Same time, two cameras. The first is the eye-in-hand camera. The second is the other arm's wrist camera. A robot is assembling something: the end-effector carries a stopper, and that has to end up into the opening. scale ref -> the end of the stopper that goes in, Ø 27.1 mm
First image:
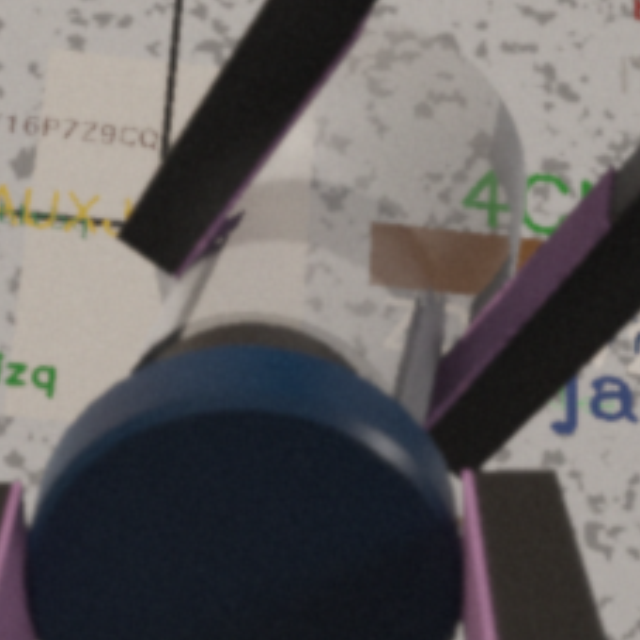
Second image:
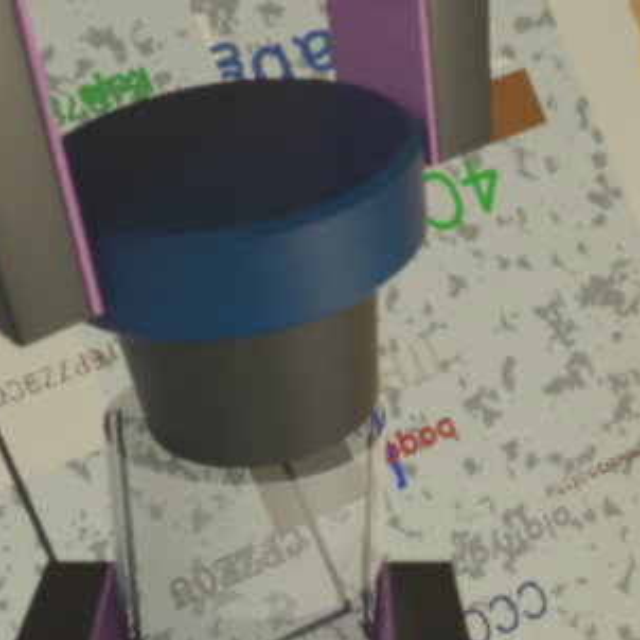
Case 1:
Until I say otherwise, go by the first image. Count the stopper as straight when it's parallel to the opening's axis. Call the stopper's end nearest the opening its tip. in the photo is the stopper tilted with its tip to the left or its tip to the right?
left
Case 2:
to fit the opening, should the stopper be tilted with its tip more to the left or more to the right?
right
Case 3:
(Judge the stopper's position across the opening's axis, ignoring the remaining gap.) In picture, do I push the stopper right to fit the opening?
Yes
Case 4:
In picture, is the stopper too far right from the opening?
No
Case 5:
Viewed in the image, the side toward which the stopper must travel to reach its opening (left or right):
Right
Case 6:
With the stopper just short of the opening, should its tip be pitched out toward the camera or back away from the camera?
Out toward the camera
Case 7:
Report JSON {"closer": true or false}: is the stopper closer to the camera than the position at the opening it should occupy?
{"closer": true}
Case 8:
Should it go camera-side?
No.
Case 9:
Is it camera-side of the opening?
Yes.
